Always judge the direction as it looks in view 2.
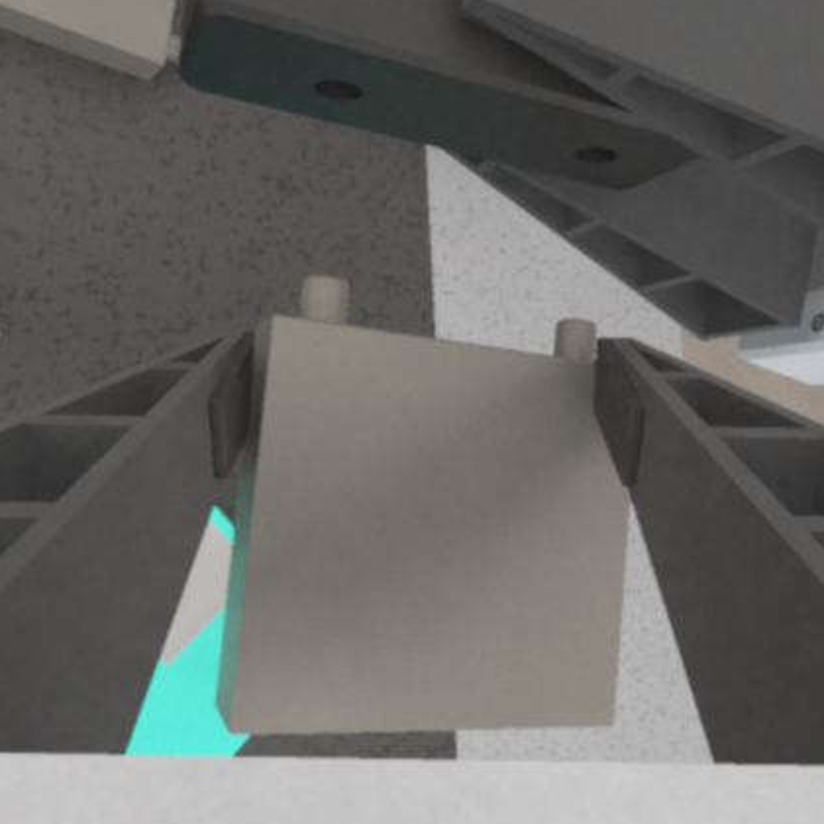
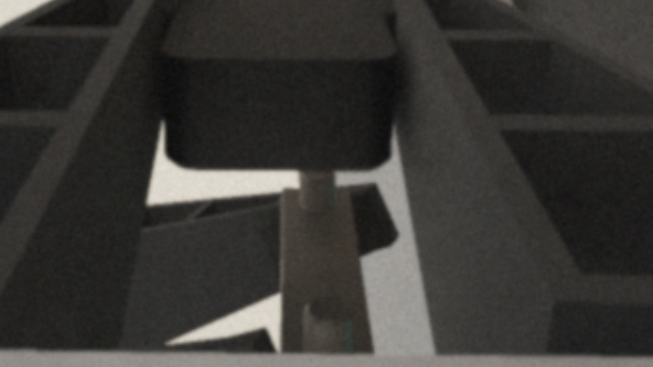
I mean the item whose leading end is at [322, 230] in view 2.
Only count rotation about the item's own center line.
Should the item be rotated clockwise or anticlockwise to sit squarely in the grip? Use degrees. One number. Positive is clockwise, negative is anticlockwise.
21
